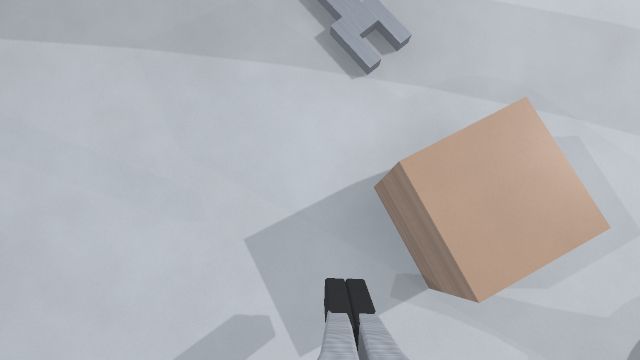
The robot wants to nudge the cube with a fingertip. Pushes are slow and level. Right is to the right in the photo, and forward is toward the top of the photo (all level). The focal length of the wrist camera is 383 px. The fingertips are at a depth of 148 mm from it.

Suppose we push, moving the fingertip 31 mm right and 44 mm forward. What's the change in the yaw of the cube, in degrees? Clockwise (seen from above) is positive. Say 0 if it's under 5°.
25
